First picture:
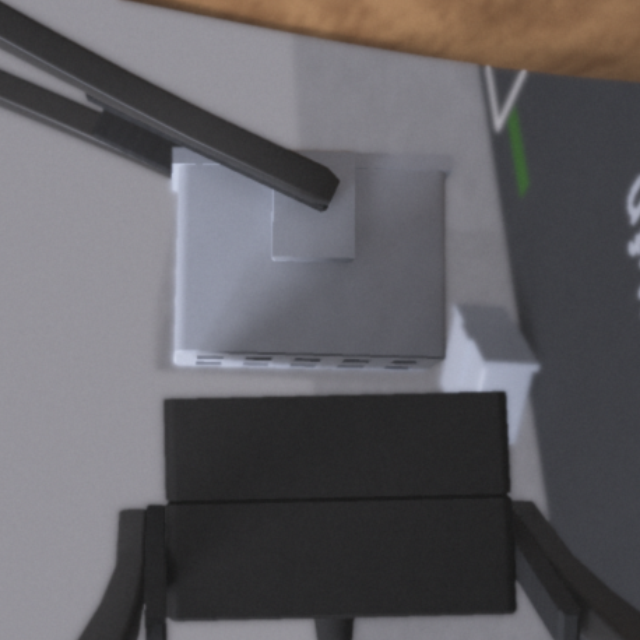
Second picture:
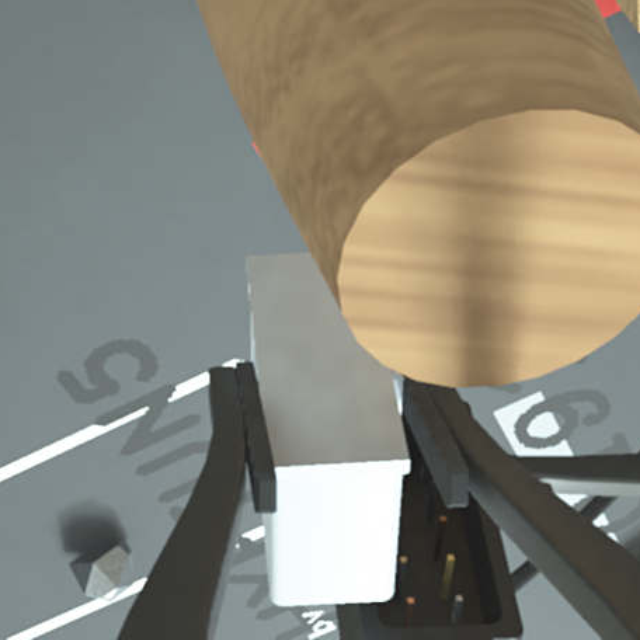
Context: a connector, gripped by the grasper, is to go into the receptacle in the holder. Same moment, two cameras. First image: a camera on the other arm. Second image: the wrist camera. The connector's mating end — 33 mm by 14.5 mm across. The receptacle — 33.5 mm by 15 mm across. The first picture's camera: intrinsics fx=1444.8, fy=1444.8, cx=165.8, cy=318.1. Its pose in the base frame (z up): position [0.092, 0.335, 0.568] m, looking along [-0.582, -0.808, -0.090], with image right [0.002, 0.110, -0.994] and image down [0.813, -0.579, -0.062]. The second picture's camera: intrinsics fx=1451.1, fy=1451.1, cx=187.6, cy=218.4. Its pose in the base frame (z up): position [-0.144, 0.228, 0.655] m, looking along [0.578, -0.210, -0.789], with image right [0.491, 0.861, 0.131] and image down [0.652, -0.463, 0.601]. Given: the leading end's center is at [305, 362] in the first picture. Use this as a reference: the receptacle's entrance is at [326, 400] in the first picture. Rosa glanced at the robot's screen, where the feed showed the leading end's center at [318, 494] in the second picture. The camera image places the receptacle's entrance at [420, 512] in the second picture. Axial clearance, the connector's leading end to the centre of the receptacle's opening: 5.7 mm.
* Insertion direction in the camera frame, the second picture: [0.02, 0.75, 0.66]
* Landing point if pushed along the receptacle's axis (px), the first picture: [307, 408]
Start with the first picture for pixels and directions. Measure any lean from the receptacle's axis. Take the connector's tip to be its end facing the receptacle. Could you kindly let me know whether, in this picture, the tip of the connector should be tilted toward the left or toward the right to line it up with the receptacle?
The tip should be tilted toward the right.
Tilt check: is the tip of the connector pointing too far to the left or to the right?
left
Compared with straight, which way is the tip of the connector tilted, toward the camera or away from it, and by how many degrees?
Toward the camera, 1.7°
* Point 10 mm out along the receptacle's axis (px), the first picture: [323, 314]
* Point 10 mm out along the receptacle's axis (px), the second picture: [428, 463]
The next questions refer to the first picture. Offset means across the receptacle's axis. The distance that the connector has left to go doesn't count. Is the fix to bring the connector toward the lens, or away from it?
Toward the lens, 13.4 mm.
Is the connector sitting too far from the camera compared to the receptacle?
Yes
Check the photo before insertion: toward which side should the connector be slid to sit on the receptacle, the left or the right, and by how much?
The right, 2.3 mm
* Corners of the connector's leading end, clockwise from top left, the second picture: [251, 402], [359, 396], [395, 601], [270, 608]
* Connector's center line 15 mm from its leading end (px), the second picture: [319, 412]
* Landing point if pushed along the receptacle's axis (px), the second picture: [316, 522]
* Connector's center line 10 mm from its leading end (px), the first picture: [306, 284]
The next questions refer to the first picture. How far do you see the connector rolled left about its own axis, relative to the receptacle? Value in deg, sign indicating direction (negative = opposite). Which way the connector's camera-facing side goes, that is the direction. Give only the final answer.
0.0
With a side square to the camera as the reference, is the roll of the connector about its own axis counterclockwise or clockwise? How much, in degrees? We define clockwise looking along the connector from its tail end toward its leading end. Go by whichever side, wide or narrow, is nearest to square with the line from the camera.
5.4° counterclockwise
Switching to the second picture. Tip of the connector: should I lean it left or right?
Left.
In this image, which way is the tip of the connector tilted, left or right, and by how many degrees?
Right, 1.9 degrees
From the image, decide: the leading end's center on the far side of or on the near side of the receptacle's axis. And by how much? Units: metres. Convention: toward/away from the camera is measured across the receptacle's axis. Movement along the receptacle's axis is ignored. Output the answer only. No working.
0.0038 m to the near side
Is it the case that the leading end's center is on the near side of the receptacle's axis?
Yes
